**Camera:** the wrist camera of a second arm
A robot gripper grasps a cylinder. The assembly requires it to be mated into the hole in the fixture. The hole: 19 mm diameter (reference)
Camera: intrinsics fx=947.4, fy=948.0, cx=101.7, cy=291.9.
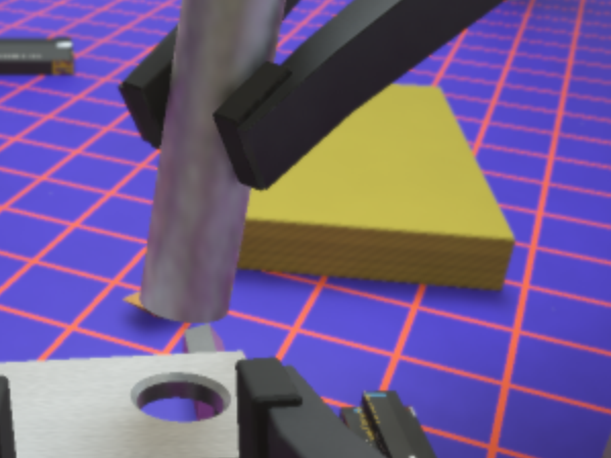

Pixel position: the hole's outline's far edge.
(181, 375)
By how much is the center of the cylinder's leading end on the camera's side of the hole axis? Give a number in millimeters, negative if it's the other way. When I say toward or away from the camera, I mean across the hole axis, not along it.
2.1
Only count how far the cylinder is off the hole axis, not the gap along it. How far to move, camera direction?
2.1 mm away from the camera.
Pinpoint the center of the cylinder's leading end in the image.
(183, 303)
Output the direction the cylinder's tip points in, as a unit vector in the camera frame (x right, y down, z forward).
[-0.11, 0.91, 0.39]
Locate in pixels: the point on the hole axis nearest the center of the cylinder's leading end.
(184, 299)
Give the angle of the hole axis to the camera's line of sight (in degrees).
61
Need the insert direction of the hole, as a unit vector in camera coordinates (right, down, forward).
[0.00, 0.92, 0.39]
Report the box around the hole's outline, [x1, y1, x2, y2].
[136, 375, 224, 418]
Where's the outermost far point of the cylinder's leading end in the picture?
(184, 286)
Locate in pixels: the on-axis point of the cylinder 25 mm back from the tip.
(202, 187)
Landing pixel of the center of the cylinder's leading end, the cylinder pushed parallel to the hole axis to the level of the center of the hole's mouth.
(180, 400)
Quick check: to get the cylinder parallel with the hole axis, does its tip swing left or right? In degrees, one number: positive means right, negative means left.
7
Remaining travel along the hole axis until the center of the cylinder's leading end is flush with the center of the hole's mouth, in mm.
22.8 mm
